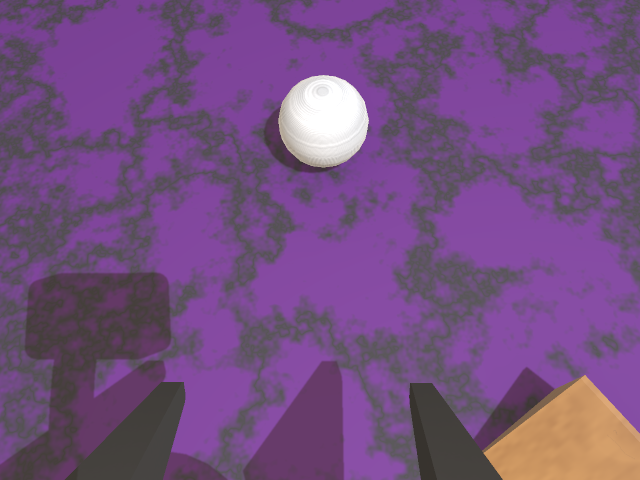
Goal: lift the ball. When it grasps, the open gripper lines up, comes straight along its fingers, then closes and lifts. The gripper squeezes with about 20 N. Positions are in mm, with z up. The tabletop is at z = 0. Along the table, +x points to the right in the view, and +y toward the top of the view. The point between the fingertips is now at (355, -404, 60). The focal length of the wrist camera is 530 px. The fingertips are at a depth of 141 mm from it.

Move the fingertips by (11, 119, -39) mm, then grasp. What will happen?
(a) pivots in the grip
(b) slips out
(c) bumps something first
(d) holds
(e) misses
d

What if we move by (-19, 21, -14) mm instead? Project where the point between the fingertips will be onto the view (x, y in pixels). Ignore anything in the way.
(240, 328)
